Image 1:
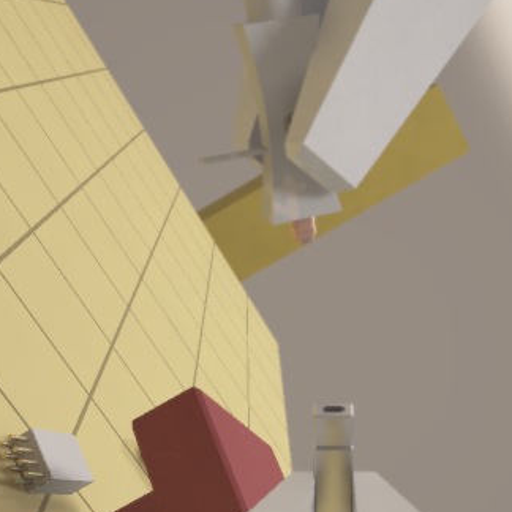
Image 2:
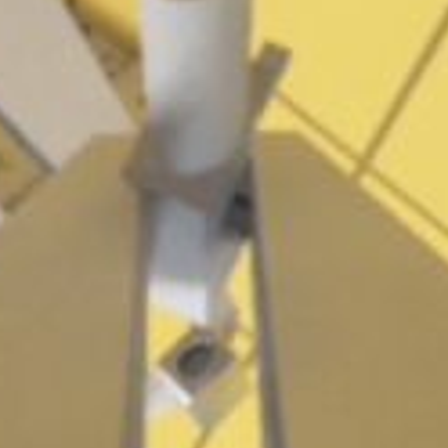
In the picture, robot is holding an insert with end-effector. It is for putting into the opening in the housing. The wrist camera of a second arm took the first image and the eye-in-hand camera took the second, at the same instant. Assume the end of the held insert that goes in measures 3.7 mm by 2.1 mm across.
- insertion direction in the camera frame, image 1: [0.01, 0.93, 0.38]
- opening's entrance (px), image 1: (333,409)
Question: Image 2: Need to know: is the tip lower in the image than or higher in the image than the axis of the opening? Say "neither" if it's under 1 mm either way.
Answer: higher
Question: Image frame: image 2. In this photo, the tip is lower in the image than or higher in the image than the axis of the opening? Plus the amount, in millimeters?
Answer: higher, 3.1 mm
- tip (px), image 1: (305,242)
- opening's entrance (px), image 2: (195,359)
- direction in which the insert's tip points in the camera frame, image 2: [0.02, 0.46, 0.89]
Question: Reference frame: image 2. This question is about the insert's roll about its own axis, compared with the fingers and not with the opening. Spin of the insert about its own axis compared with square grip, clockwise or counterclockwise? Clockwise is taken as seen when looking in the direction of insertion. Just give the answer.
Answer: clockwise
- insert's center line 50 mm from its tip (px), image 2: (197,22)
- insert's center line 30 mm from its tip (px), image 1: (278,42)
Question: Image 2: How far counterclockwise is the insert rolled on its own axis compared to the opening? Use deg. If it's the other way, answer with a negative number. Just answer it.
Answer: 20.5
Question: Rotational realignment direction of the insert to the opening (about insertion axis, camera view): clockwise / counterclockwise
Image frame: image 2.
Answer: clockwise
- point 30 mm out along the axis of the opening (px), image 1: (332,236)
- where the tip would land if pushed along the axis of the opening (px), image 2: (226,326)
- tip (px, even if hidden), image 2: (201,263)
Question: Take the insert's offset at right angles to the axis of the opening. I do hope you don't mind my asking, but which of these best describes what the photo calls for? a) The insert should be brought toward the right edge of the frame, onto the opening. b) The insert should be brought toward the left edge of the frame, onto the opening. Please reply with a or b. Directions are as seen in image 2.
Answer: b
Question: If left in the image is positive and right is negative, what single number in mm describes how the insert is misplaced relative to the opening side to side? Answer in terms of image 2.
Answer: -2.9 mm
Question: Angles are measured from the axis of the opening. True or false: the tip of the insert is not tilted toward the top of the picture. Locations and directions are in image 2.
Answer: True
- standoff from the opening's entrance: 29.1 mm
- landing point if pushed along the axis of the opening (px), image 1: (308,409)
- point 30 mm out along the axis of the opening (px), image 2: (164,300)
